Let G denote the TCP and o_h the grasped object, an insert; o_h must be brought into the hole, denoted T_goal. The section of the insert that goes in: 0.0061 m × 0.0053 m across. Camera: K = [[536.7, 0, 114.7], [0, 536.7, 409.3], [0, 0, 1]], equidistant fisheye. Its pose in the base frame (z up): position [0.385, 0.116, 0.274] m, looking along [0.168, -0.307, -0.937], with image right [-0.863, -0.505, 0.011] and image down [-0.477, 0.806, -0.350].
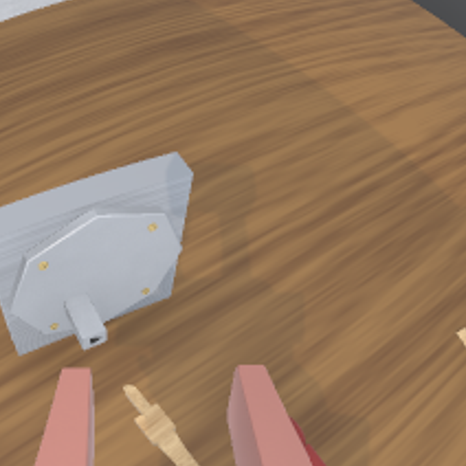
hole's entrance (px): [94, 340]
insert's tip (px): [124, 386]
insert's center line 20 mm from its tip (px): [153, 421]
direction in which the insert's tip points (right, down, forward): [-0.59, -0.76, 0.27]
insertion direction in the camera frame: [-0.42, -0.85, 0.31]
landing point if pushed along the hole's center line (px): [101, 339]
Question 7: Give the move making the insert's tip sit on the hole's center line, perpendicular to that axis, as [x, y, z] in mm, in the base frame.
[1.8, 2.5, 1.6]
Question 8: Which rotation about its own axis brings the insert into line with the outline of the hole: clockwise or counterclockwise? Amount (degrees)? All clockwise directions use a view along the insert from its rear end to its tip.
Hard to tell from this view: probably between 43° clockwise and 30° counterclockwise. A closer look or another angle would help.
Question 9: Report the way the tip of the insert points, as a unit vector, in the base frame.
[0.92, -0.40, 0.01]
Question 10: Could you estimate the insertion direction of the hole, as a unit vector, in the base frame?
[0.82, -0.57, 0.00]
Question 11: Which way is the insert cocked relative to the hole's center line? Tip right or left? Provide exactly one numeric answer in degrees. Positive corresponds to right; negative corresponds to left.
-11
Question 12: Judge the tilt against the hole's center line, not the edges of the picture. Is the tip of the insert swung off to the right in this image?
No.
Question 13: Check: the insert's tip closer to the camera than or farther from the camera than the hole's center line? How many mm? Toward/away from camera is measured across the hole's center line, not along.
Can't tell exactly from this view: probably between 3.0 mm closer and 7.0 mm farther. I'd look again from closer, or from another side.
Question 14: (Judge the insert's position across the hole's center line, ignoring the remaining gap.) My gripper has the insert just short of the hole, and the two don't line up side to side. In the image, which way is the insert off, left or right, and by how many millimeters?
Right, 2.7 mm
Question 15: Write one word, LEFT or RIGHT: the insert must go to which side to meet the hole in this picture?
LEFT
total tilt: 12°
